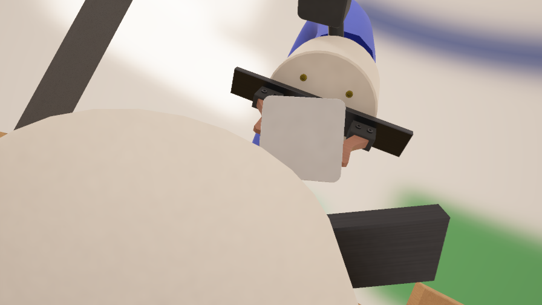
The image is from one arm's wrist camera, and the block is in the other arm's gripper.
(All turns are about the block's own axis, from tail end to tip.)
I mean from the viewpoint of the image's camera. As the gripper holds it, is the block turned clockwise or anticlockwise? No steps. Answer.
anticlockwise
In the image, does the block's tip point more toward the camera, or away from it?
toward
